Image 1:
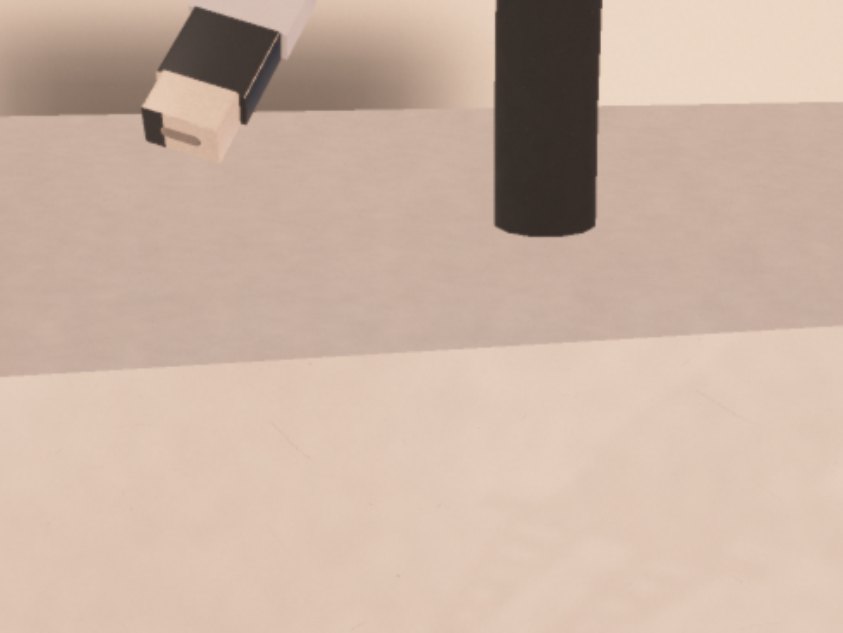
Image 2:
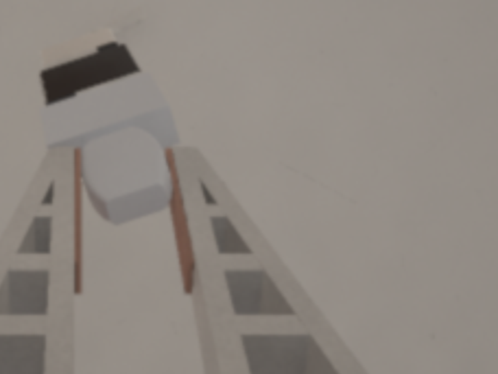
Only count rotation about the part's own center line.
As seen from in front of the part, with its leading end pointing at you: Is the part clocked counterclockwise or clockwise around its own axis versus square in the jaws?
clockwise

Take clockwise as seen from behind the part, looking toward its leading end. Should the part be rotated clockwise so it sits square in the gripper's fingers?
yes
